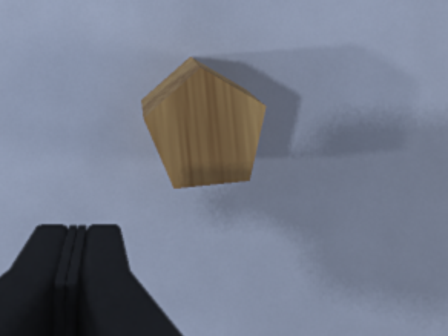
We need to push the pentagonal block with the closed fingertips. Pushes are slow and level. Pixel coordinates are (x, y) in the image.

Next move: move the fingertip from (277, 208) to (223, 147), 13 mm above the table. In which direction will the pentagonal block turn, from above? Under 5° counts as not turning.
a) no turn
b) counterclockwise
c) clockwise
a
